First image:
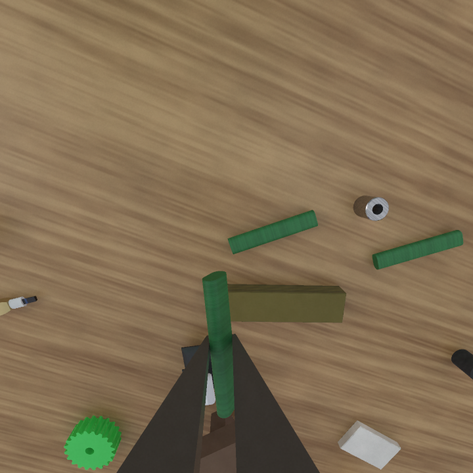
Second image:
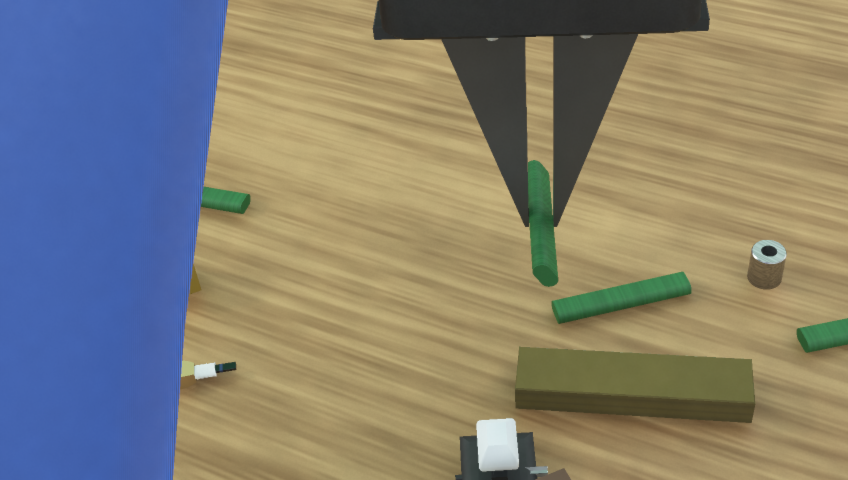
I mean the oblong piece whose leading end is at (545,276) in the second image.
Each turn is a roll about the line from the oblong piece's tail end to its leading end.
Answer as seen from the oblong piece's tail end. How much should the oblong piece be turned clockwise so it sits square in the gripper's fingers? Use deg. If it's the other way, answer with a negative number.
-32.0
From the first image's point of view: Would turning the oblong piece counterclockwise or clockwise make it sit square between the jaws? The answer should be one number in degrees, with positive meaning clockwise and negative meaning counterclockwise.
-32.0
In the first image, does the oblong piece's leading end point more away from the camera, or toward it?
Away
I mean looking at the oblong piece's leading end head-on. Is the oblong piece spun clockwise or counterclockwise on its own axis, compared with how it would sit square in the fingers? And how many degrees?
Counterclockwise, 32.0 degrees
